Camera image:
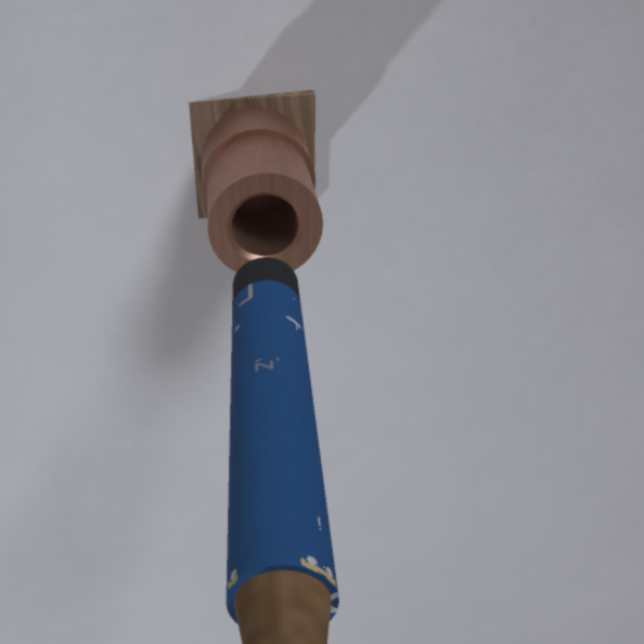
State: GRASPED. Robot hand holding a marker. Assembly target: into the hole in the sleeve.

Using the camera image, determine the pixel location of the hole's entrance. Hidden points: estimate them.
(265, 227)
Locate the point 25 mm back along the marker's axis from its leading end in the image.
(268, 340)
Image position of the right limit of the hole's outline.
(298, 222)
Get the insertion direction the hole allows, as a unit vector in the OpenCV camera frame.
[-0.03, -0.52, 0.85]
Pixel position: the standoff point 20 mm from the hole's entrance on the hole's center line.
(270, 259)
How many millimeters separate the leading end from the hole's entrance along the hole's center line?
36.2 mm
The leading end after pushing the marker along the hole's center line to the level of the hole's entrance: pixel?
(256, 223)
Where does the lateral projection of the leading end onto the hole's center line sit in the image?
(275, 289)
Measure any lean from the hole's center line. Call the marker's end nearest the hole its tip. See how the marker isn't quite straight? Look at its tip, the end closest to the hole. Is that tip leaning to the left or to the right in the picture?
Right
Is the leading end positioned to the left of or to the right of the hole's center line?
Left
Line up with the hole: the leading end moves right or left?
Right
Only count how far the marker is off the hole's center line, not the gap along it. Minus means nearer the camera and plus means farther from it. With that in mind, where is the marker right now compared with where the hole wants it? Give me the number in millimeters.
-1.8 mm
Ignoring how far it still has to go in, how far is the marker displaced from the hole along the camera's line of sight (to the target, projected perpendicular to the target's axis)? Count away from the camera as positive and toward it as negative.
-1.8 mm
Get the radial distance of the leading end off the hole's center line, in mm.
2.9
